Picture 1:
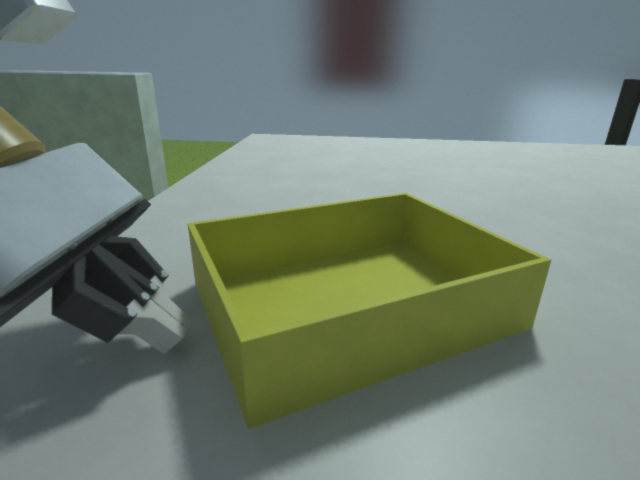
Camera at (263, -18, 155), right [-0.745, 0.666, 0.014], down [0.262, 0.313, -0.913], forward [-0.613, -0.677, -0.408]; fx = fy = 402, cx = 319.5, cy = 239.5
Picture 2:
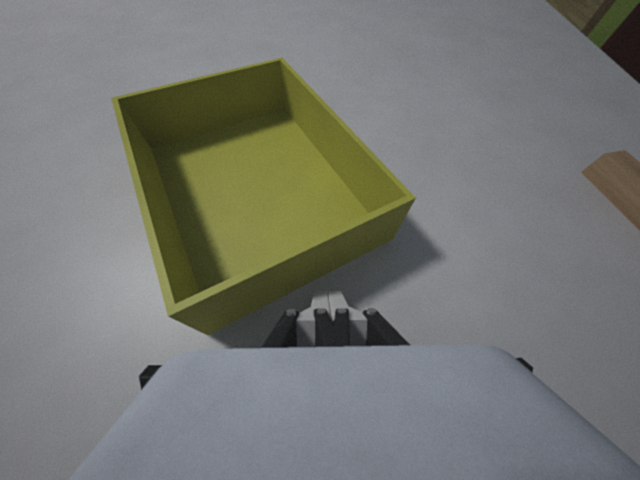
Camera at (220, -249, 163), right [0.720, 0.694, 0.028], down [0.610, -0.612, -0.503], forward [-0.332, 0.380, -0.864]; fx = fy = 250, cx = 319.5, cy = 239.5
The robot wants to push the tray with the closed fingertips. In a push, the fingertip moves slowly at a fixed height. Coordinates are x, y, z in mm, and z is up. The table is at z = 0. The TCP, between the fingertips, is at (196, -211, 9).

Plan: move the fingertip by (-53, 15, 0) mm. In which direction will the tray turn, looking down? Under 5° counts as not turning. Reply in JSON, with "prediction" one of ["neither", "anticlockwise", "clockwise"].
{"prediction": "neither"}
